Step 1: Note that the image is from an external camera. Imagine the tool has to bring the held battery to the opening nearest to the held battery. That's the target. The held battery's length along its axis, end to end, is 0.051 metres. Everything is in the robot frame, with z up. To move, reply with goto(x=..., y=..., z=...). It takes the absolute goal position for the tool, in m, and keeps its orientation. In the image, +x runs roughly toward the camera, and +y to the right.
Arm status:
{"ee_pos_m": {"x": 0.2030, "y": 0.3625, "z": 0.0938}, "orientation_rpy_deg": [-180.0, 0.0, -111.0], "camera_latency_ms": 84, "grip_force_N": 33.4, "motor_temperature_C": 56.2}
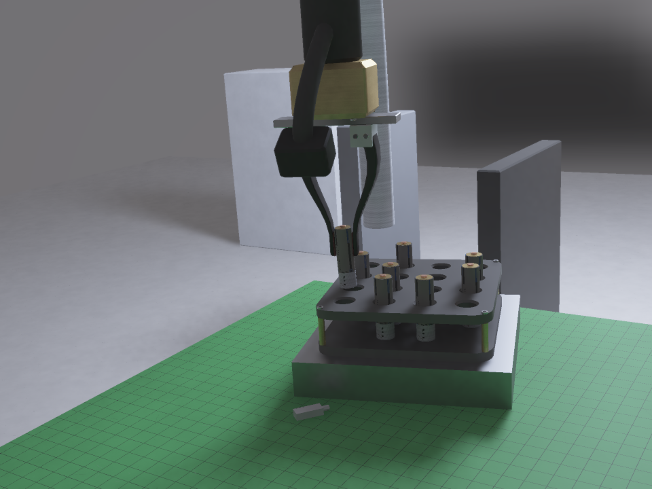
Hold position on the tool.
goto(x=0.2030, y=0.3625, z=0.0938)
